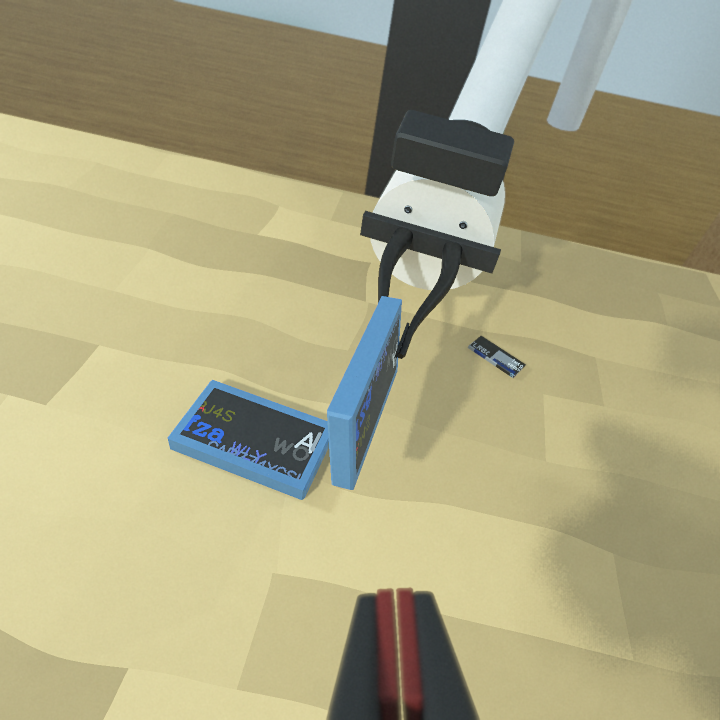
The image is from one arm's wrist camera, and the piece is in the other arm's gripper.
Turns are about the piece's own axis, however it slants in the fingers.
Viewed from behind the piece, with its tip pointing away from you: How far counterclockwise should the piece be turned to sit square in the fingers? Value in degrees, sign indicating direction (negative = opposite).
+9
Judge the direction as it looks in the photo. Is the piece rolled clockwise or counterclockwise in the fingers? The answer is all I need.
Counterclockwise
